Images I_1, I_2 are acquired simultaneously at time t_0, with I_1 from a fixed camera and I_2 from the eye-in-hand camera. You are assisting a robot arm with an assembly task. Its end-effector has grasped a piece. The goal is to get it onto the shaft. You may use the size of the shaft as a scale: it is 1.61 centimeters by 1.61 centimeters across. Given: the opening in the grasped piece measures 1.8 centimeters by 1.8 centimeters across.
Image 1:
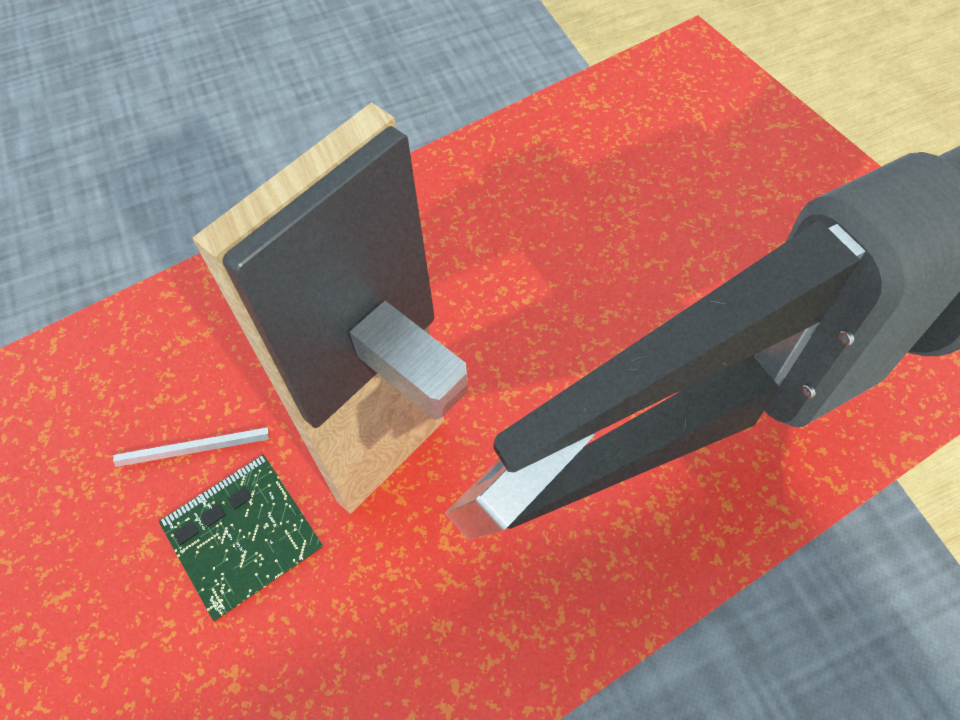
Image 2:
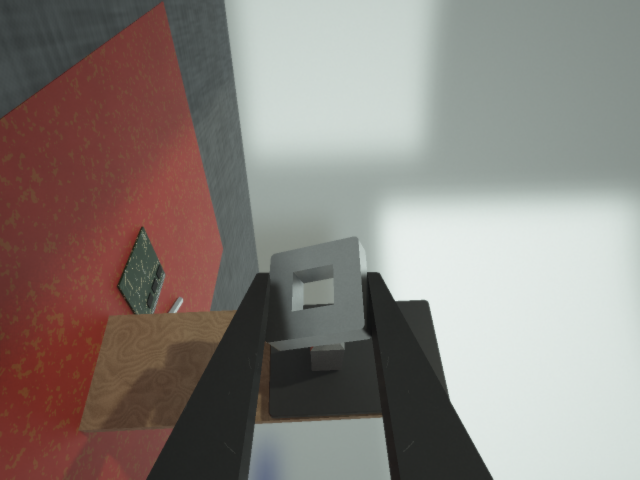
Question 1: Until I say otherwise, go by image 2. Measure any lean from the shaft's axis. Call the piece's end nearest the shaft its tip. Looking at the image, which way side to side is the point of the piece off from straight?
Right
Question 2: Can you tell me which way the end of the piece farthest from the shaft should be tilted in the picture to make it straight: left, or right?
Right
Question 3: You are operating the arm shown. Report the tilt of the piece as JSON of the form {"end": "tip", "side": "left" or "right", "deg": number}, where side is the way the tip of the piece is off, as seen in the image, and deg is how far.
{"end": "tip", "side": "right", "deg": 21}
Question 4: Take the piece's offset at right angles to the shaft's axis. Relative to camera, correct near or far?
Near
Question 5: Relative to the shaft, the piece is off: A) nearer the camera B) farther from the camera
B
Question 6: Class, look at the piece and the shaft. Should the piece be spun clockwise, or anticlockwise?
anticlockwise
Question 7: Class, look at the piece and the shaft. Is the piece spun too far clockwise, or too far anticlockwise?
clockwise
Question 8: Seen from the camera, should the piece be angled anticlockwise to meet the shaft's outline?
Yes
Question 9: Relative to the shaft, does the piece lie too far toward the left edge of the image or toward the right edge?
It lies too far toward the left edge.
